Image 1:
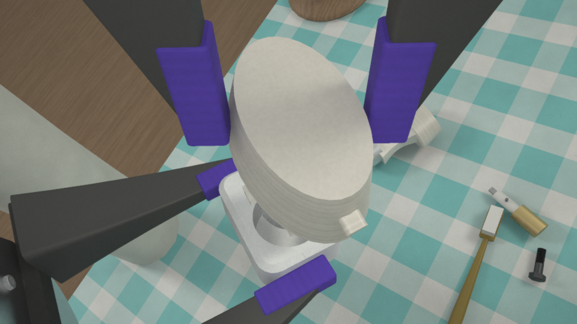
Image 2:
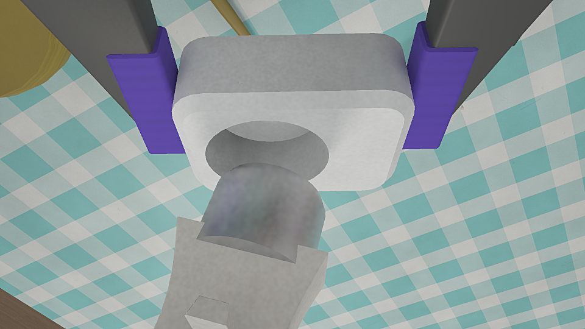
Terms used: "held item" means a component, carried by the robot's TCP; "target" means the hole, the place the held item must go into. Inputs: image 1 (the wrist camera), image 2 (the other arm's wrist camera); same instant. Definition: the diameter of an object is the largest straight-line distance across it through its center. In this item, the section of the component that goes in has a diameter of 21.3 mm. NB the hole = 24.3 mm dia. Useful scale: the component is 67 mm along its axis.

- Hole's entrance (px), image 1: (287, 214)
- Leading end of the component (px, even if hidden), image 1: (289, 199)
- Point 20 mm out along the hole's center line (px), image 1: (285, 184)
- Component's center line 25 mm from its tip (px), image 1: (292, 177)
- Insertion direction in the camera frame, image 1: [0.02, 0.58, 0.82]
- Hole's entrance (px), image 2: (267, 158)
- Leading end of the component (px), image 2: (273, 193)
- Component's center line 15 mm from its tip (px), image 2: (249, 264)
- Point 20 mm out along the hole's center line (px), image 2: (265, 255)
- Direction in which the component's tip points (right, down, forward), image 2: [0.25, -0.77, 0.58]
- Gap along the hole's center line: 7 mm
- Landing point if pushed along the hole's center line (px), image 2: (274, 162)
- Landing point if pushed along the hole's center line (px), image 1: (289, 210)
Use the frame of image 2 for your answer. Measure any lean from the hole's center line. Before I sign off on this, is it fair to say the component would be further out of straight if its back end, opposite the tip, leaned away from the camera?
No
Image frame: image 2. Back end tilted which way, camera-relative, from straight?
Toward the camera.
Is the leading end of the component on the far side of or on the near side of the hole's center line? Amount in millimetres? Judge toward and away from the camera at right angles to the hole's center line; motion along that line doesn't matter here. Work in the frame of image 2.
Far side, 2 mm
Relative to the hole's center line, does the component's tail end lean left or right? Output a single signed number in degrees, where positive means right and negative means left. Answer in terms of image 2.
-15.8
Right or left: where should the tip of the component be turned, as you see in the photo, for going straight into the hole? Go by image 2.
left
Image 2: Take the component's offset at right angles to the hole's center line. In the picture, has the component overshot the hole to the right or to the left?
It has overshot to the right.
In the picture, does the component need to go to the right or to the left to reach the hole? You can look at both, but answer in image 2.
It needs to go to the left.
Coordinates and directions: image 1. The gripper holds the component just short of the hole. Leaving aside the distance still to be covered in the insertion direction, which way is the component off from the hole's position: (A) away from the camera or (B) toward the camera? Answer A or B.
A
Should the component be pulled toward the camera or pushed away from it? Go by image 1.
pulled
